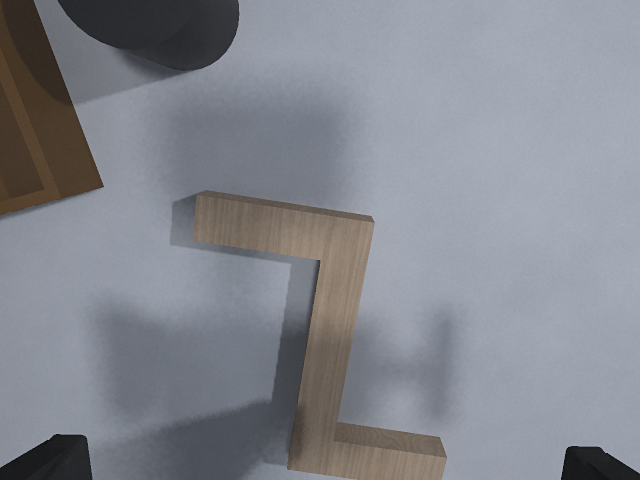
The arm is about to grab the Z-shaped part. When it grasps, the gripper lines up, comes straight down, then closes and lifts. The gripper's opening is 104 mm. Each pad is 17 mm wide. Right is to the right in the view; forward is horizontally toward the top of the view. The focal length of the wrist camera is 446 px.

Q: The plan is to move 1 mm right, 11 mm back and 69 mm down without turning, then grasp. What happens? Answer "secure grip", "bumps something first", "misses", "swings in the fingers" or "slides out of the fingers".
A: misses

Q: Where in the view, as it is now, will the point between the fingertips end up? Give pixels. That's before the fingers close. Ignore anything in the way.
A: [327, 363]

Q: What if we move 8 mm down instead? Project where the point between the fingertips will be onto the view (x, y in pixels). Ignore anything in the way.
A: [324, 454]
